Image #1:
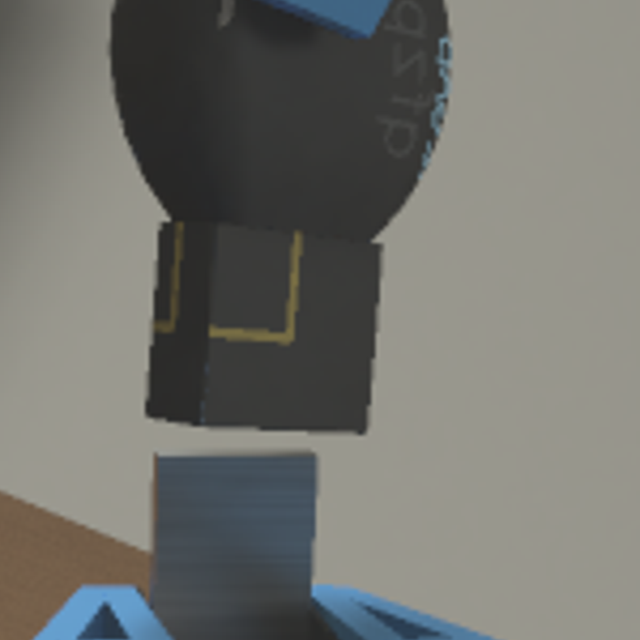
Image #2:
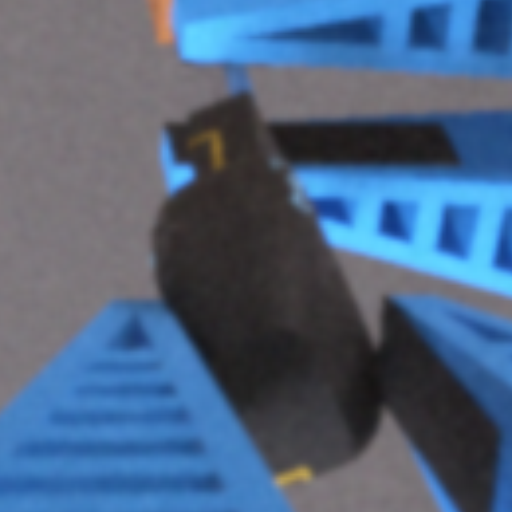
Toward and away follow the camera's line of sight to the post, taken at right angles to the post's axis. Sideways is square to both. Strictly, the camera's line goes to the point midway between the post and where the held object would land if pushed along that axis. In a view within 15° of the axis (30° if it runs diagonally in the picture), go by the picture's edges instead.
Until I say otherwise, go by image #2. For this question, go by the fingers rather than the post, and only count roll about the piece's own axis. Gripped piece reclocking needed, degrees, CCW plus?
-27°

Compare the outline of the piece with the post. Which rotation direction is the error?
Counterclockwise

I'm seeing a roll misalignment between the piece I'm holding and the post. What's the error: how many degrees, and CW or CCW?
27° CCW

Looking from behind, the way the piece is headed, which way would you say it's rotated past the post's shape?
Counterclockwise.

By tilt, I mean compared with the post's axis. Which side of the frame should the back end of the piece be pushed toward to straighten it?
Right

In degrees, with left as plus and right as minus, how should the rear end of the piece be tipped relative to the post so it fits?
-3°

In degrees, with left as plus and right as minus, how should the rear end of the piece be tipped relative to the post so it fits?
-3°

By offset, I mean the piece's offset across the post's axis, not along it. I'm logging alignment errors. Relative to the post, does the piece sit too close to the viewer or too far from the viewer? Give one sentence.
It sits too close to the viewer.

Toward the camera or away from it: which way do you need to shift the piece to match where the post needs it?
Away

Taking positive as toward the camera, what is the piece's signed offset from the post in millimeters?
+1.7 mm

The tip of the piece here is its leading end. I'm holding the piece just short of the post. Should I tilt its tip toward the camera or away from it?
Toward the camera.

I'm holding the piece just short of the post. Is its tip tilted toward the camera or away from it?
Away from the camera.
